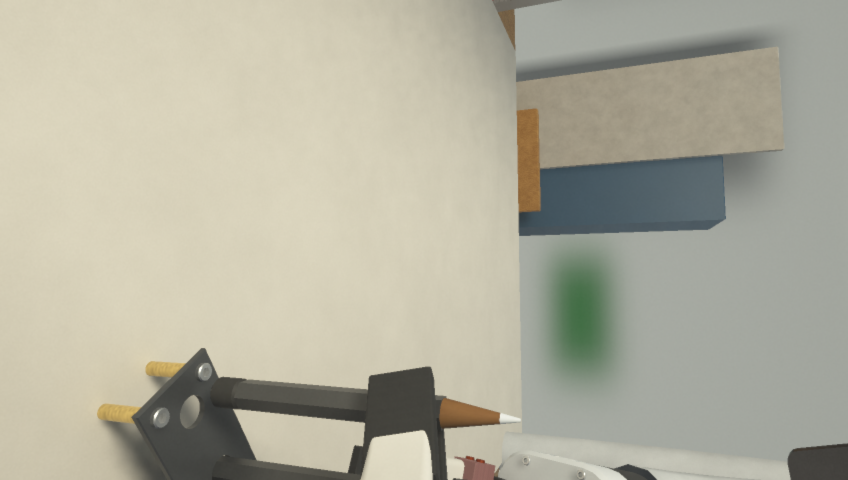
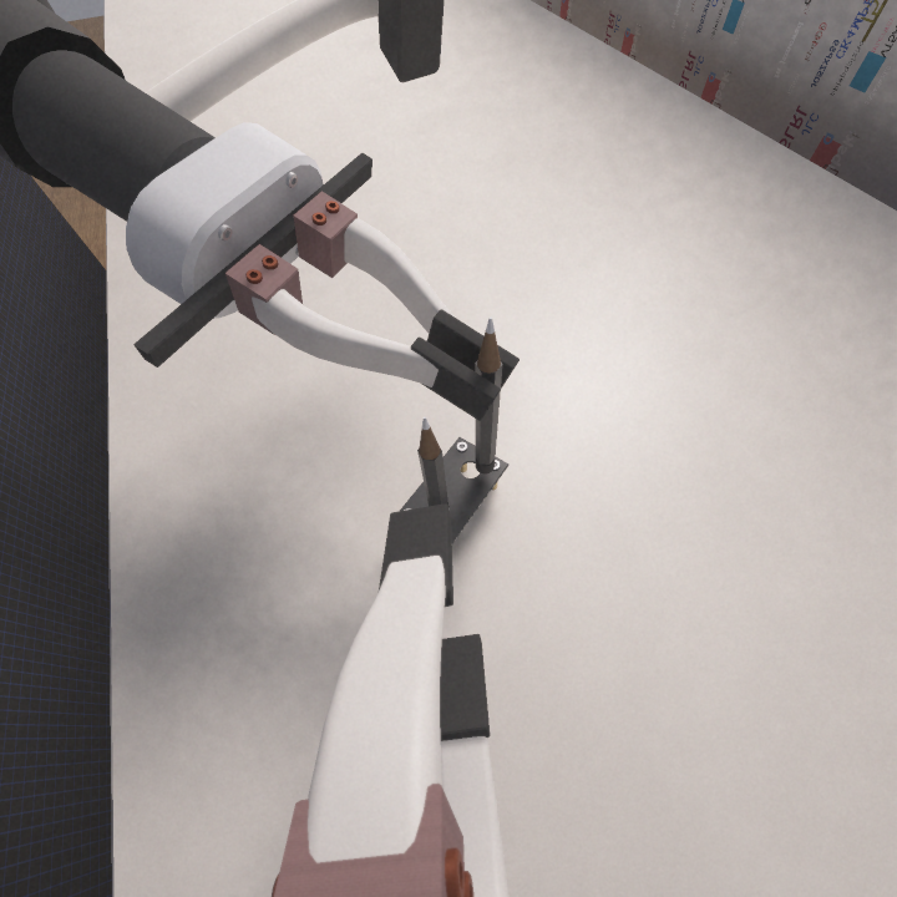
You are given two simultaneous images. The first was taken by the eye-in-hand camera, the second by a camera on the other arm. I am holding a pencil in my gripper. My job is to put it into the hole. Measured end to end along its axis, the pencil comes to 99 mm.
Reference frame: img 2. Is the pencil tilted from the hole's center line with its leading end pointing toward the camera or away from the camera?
away
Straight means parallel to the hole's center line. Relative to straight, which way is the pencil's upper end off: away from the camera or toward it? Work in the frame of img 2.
Its upper end is off toward the camera.
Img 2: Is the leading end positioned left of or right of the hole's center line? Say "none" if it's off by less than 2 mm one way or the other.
right
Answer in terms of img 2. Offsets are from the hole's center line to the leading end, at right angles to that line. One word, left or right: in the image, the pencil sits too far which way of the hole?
right
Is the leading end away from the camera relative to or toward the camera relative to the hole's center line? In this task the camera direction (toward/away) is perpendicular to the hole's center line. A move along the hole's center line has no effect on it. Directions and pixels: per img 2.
toward
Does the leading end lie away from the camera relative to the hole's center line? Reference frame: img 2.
no
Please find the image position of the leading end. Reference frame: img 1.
(218, 391)
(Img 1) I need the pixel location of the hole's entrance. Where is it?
(192, 411)
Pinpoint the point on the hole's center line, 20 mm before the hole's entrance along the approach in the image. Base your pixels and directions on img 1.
(243, 416)
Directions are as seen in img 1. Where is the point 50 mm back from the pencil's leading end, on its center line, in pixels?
(356, 404)
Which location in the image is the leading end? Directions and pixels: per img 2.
(484, 466)
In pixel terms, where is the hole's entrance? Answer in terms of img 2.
(470, 469)
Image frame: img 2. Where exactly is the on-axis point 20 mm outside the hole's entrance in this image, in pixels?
(470, 448)
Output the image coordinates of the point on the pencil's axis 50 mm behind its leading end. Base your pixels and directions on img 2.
(487, 408)
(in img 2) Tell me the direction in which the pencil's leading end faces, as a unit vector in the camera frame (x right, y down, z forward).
[0.04, 0.50, 0.87]
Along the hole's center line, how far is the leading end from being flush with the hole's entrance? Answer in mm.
6 mm
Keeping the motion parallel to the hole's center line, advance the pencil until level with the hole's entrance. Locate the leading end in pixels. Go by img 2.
(484, 472)
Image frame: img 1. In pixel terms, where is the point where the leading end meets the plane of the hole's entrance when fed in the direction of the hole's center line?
(203, 390)
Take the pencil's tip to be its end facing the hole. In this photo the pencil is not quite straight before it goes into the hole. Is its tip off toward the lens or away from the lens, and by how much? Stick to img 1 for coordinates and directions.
Toward the lens, 2°
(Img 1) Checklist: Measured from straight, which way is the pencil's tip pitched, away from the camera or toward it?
The tip is pitched 2° toward the camera.
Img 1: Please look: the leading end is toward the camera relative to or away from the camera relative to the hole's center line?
away
